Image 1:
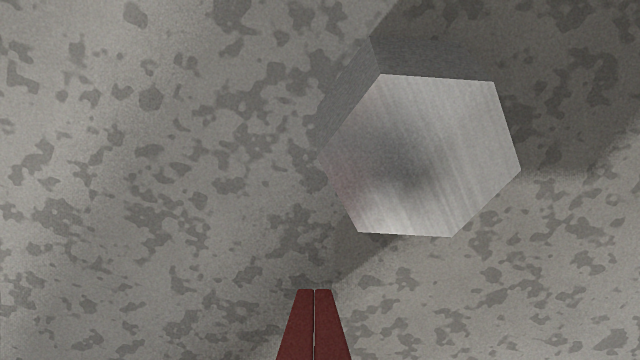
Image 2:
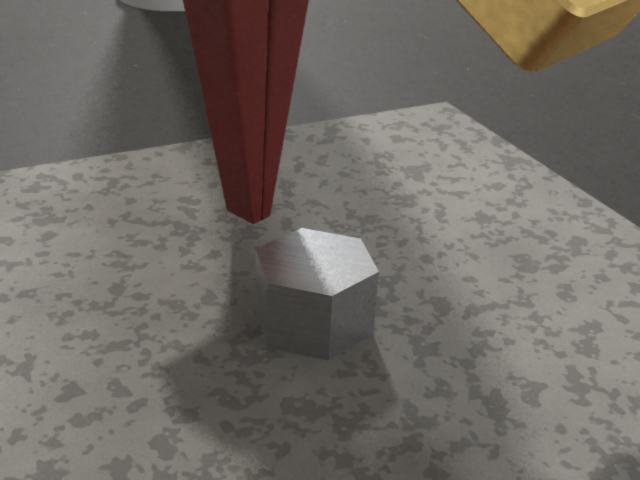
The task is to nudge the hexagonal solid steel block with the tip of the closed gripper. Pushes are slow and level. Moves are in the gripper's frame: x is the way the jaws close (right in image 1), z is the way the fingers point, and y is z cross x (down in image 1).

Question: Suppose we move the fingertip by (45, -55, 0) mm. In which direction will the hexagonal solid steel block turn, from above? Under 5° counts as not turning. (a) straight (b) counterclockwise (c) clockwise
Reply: b
